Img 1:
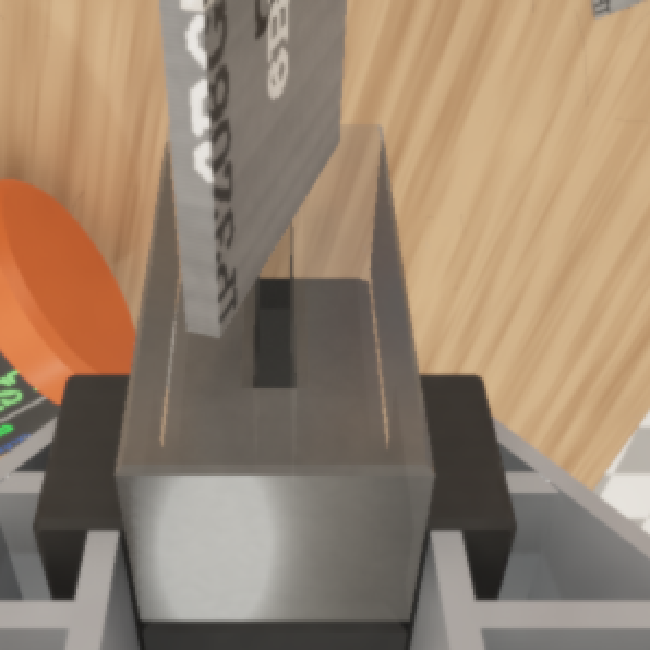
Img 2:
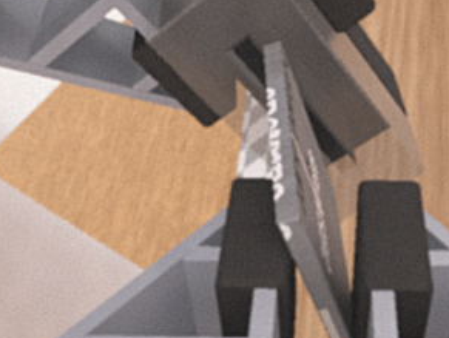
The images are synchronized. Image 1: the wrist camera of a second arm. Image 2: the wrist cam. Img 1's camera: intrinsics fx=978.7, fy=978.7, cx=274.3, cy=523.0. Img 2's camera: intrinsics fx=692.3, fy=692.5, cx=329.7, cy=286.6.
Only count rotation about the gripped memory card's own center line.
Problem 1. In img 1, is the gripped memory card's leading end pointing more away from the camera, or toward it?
away
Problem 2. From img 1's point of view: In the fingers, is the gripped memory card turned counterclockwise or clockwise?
counterclockwise
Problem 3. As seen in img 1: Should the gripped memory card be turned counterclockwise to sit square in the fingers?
no
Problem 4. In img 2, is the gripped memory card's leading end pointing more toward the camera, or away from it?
away
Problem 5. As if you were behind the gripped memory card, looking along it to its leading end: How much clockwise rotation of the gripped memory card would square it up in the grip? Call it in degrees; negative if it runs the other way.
16.8
